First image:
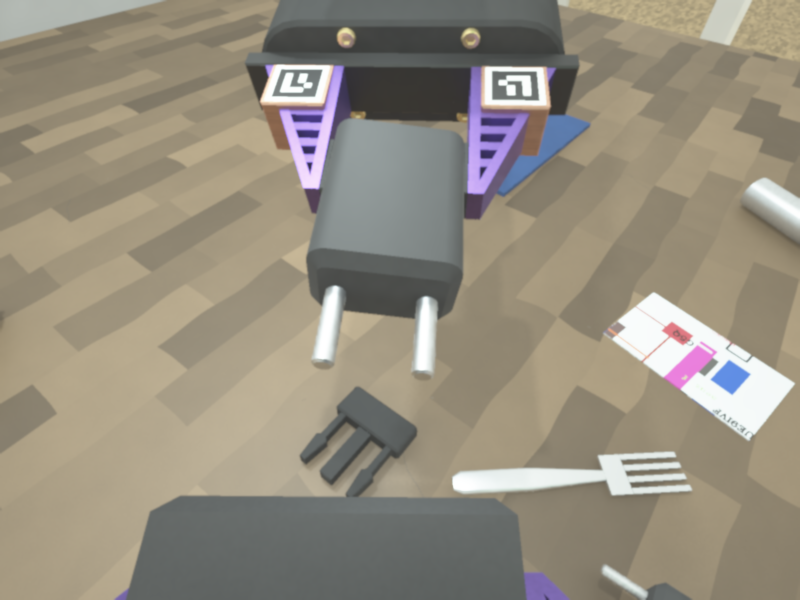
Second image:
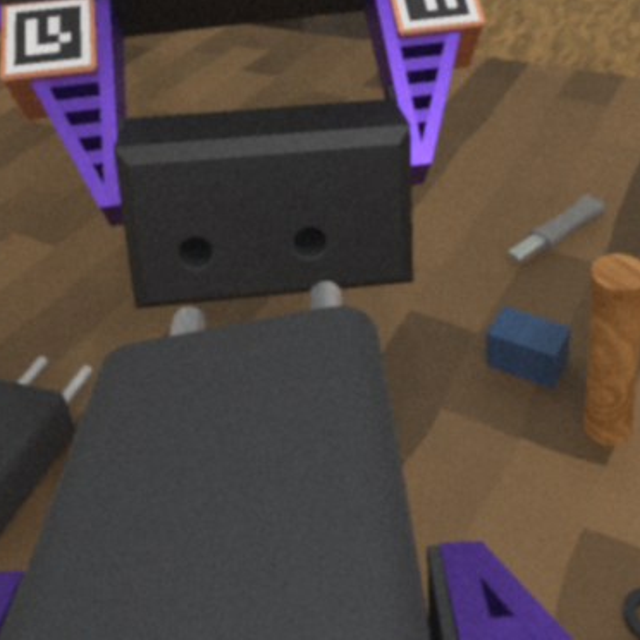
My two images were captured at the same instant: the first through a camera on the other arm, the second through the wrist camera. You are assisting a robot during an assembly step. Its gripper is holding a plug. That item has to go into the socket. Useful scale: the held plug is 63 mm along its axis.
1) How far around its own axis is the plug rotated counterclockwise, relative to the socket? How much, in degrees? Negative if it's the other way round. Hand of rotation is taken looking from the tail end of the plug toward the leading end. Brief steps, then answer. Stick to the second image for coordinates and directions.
Across its leading end, its midline runs from (175, 321) to (340, 290)
Matched to the socket, that would run from (173, 311) to (341, 300)
So it's rolled about 8° counterclockwise
Answer: +8
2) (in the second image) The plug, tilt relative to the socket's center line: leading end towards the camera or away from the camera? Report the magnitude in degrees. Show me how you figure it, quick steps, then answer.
If it were straight, the plug would be seen about 30° from end-on
It's seen about 32° from end-on
Its tail end leans 32 - 30 = 2° away from the camera, so its leading end points towards the camera
Answer: Towards, 2°
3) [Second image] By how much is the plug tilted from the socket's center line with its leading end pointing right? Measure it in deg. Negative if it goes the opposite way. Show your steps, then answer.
Leading end at (257, 306)
30 mm back along its center line: (244, 464)
If it were straight, that would be at (261, 455)
The difference has a component of 17.3 px left
At about 9.77 px/mm, that's 17.3 / 9.77 = 1.8 mm
Its tail end leans asin(1.8 / 30) = 3° that way, so its leading end points right
Answer: +3
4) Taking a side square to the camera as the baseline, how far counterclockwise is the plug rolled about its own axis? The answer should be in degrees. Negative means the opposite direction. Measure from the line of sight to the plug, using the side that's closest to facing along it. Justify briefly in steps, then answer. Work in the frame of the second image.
Across its leading end, its midline runs from (175, 321) to (340, 290)
Square to the camera, that would run from (172, 300) to (341, 311)
So it's rolled about 16° counterclockwise
Answer: +16
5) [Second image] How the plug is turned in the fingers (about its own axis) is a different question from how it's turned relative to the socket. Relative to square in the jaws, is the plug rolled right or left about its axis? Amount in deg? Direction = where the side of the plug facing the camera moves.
Left, 8°
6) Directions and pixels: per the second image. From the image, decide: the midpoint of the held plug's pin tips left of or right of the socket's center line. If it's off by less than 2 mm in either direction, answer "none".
none
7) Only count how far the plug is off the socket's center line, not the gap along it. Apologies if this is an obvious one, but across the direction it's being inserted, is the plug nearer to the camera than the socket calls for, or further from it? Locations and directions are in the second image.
nearer
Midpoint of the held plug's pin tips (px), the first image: (372, 371)
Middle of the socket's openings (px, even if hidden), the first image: (371, 514)
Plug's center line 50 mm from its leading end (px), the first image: (395, 186)
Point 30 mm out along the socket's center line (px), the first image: (378, 351)
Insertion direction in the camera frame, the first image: [-0.02, 0.84, -0.54]
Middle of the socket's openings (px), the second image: (253, 248)
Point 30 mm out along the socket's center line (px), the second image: (255, 349)
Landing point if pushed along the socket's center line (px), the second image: (255, 230)
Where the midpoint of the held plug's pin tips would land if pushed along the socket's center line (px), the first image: (365, 511)
